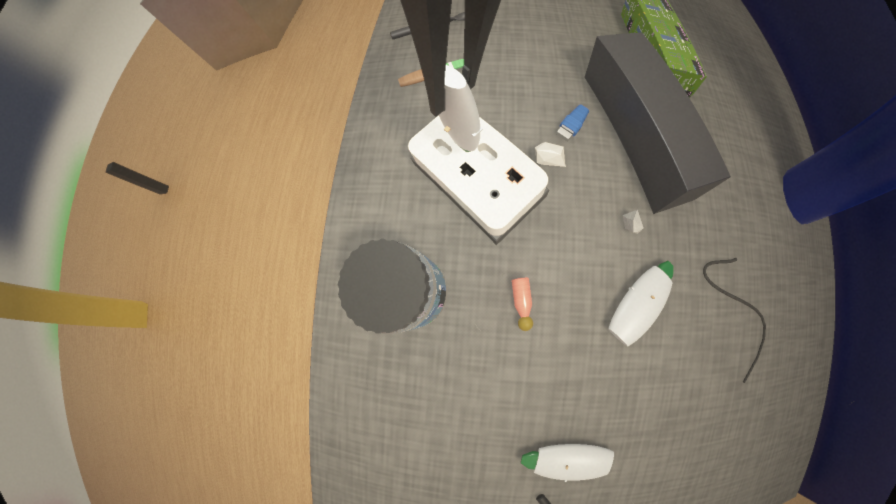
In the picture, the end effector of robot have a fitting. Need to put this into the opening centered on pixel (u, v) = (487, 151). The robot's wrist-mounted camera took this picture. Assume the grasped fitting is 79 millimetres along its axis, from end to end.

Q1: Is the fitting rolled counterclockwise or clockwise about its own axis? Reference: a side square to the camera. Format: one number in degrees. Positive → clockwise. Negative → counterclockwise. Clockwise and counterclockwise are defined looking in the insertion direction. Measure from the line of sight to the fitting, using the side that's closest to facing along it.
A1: -33

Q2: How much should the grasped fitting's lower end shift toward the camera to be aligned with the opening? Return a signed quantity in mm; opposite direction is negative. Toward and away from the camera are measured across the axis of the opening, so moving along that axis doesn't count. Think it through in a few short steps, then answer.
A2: Leading end at (464, 148), opening at (487, 151)
Gap along the axis ≈ 17.4 mm
Pushed straight in, it lands at (467, 159)
Its miss has a component of 5.0 px toward the camera
Scale that way ≈ 1.15 px/mm
Offset = 5.0 / 1.15 = 4.3 mm
Answer: -4.3

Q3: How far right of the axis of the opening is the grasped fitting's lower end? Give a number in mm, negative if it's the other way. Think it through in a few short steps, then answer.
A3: Leading end at (464, 148), opening at (487, 151)
Gap along the axis ≈ 17.4 mm
Pushed straight in, it lands at (467, 159)
Its miss has a component of 21.3 px left
Scale that way ≈ 1.31 px/mm
Offset = 21.3 / 1.31 = 16.3 mm
Answer: -16.3
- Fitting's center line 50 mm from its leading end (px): (455, 107)
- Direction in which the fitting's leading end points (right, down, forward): [0.16, 0.17, 0.97]
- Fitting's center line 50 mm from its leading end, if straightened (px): (455, 107)
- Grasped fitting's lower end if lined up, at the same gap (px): (486, 140)
